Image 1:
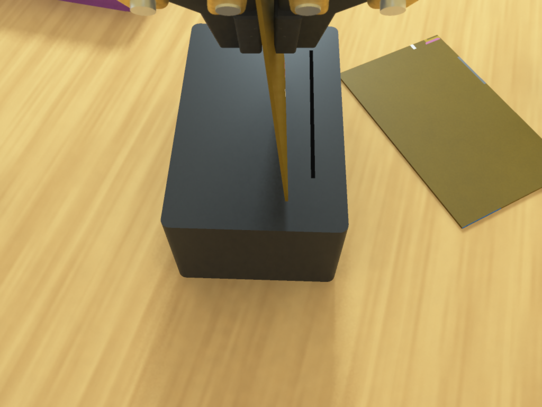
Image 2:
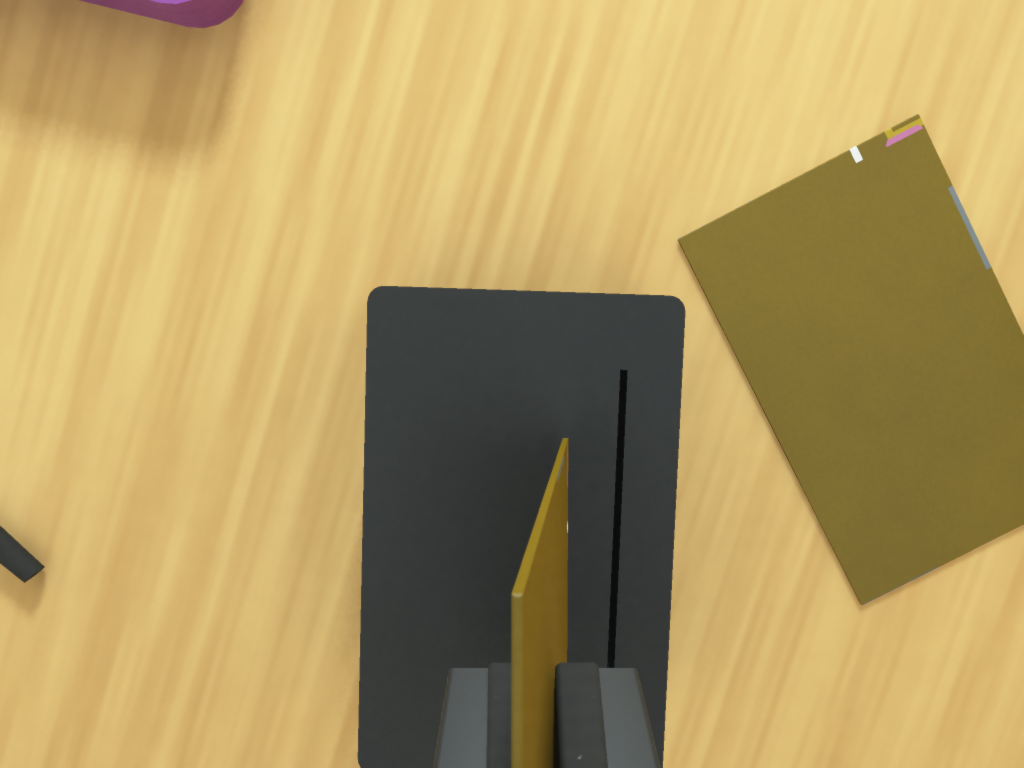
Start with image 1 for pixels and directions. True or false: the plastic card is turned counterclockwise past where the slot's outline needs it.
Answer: True
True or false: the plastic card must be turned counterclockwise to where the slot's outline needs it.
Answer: False
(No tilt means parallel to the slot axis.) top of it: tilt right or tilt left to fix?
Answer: right
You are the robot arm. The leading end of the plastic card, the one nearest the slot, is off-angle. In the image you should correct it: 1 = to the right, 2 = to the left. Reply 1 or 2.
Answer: 2
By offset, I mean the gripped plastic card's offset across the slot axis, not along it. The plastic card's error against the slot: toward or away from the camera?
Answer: Toward
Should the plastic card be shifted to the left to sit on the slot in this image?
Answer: No
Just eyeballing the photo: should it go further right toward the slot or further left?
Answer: It should go further right.
